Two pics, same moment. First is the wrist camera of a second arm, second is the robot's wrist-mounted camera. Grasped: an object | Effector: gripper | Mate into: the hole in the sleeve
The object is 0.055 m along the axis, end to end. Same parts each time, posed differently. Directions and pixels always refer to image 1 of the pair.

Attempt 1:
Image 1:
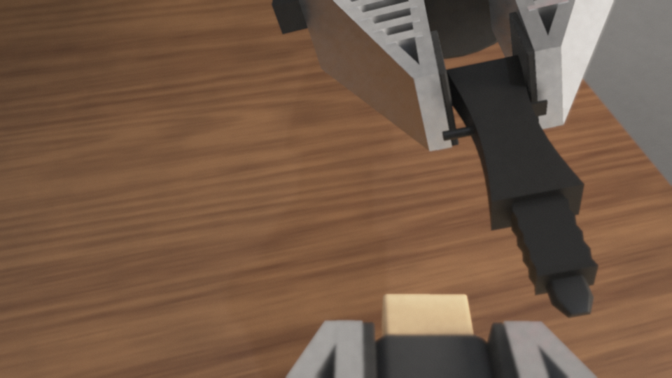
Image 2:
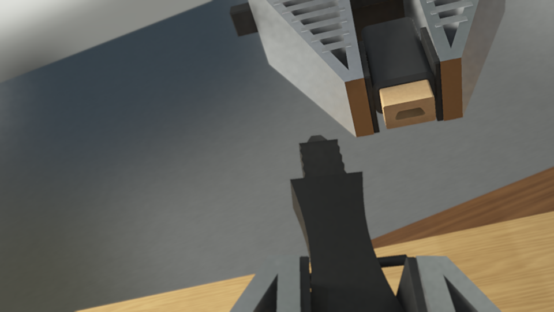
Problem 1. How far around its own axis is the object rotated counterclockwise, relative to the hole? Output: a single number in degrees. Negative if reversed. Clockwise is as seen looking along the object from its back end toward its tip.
-10
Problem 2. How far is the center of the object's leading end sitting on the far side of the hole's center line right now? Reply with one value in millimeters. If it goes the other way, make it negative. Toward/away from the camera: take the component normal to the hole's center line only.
8
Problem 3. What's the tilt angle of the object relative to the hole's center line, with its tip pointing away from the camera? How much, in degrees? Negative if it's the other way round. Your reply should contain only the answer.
7
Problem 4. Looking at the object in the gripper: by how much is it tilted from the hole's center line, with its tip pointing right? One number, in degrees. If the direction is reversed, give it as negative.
4
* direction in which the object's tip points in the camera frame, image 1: [0.09, 0.74, -0.67]

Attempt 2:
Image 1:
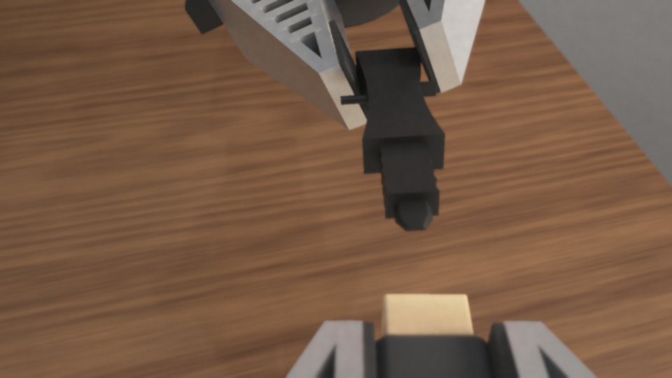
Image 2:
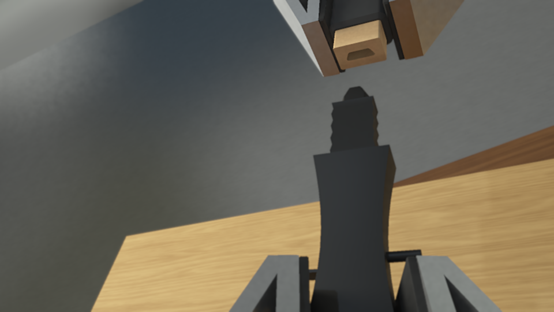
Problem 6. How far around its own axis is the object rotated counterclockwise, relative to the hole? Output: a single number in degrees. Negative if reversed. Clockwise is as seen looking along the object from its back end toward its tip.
-3
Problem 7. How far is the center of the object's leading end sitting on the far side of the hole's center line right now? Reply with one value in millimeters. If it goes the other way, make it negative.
-2
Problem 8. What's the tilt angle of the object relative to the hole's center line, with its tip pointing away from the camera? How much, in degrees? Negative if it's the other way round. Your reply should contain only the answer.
-3
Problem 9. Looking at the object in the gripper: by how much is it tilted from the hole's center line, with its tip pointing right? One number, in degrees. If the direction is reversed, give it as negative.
2
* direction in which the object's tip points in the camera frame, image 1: [0.02, 0.63, -0.78]

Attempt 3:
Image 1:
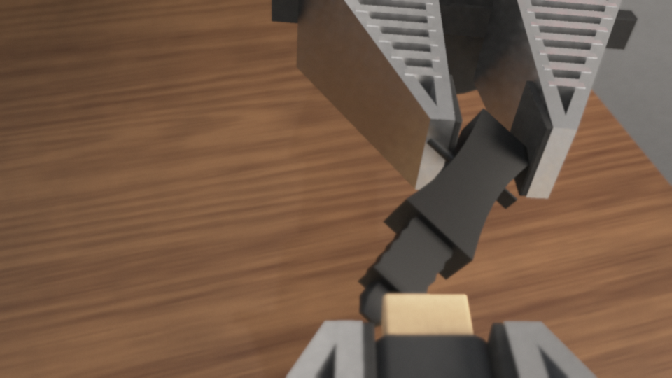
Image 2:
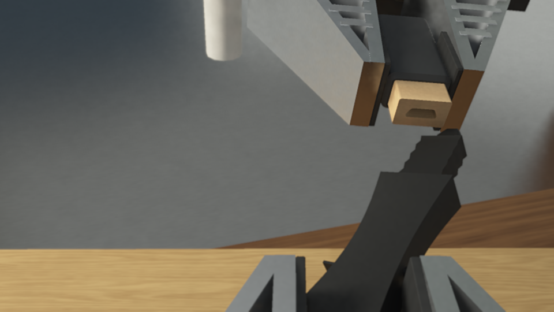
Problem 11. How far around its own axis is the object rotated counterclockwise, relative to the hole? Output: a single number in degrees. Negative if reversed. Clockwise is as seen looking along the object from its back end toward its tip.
30
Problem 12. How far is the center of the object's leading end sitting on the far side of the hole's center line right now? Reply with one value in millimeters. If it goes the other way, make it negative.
3
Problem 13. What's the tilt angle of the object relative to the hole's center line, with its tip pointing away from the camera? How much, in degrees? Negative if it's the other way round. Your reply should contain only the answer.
-8
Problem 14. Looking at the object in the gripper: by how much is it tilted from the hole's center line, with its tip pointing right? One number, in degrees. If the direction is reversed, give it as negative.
-30
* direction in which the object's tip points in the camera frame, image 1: [-0.52, 0.52, -0.68]

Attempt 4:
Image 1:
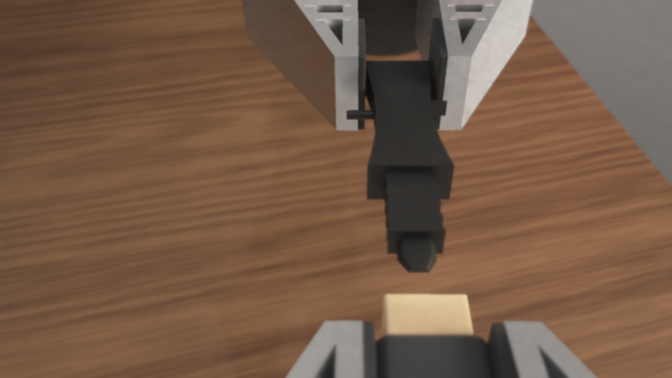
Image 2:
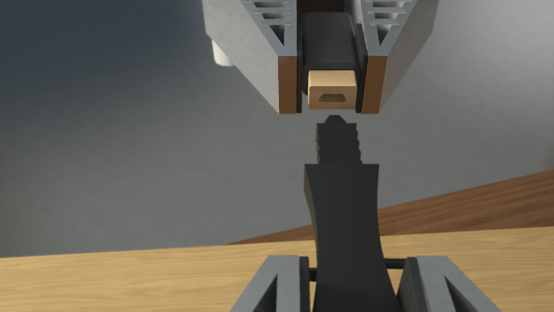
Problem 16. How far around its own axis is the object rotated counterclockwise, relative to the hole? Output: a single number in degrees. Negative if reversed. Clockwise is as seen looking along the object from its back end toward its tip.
0
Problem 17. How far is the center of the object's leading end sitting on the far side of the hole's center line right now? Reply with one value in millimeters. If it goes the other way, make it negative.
0
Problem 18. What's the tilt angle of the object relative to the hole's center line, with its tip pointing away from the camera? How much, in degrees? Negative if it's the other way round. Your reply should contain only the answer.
0
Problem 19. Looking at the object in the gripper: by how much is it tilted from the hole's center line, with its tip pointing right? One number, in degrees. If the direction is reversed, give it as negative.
0
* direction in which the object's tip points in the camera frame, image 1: [-0.01, 0.67, -0.74]
